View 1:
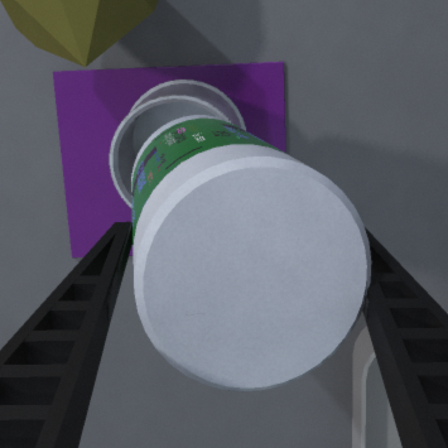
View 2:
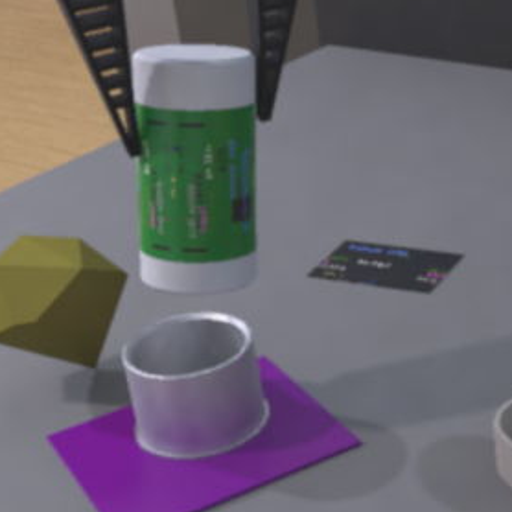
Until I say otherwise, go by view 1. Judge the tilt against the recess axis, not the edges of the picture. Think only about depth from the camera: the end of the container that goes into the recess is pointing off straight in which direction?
Away from the camera
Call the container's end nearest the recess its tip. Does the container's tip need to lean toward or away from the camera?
It needs to lean toward the camera.
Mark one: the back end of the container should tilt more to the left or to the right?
left
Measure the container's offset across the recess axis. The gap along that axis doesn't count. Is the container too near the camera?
Yes
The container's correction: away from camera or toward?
Away from the camera.
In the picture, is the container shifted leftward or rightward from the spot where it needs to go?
It's shifted rightward.
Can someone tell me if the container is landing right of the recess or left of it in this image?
It's landing right of it.
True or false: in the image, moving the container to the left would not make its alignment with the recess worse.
True
